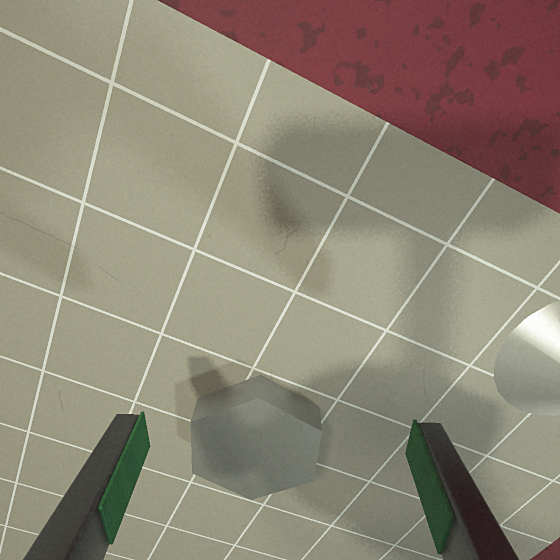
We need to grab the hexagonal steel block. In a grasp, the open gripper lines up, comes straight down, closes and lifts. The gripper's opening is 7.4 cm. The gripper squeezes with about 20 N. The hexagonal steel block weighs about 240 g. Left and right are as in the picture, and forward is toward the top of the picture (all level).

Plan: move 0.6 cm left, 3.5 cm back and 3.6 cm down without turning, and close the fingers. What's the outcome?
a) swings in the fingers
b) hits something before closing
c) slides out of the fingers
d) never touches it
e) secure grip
e
